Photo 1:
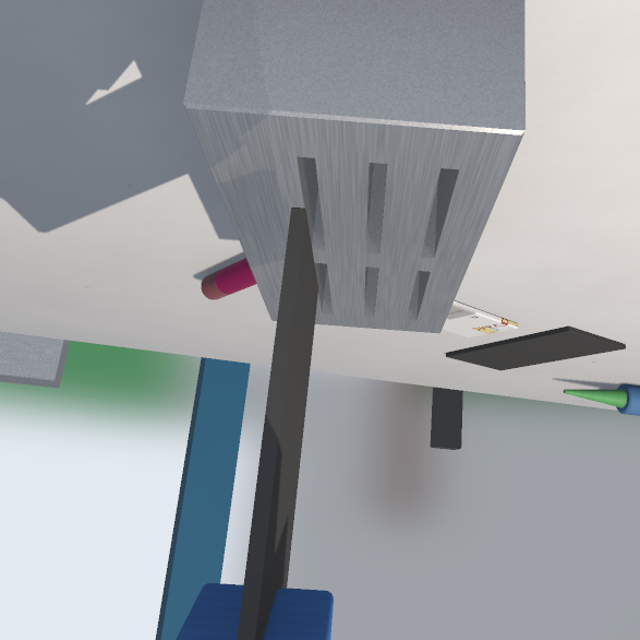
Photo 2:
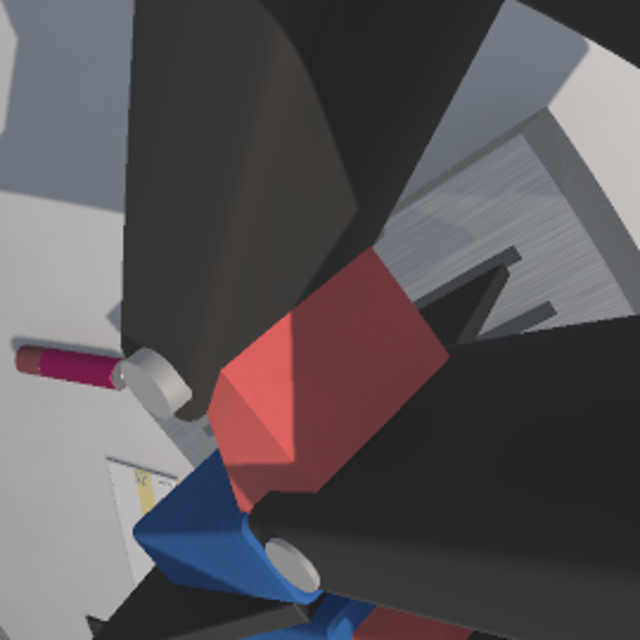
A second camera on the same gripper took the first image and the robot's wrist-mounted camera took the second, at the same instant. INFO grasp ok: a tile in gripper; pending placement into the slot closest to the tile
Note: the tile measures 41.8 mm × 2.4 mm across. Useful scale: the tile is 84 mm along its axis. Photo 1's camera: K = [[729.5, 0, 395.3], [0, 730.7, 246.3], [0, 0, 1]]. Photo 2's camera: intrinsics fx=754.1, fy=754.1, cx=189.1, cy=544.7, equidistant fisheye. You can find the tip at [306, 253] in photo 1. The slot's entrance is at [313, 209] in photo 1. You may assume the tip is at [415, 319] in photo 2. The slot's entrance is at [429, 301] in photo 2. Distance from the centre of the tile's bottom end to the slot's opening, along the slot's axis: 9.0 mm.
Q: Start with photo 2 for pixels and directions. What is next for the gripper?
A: It's lined up and straight, so push it straight in.
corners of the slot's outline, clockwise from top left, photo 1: [296, 156], [315, 158], [325, 250], [311, 248]
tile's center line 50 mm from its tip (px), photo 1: [274, 538]
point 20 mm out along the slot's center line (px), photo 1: [301, 309]
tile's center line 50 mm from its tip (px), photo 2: [302, 469]
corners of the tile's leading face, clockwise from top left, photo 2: [331, 359], [503, 262], [510, 273], [339, 368]
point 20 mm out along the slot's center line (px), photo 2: [396, 345]
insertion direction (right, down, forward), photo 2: [0.52, -0.62, 0.58]
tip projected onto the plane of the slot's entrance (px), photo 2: [428, 300]
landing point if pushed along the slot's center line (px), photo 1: [312, 209]
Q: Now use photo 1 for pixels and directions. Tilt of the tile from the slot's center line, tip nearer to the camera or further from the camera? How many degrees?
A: 0°
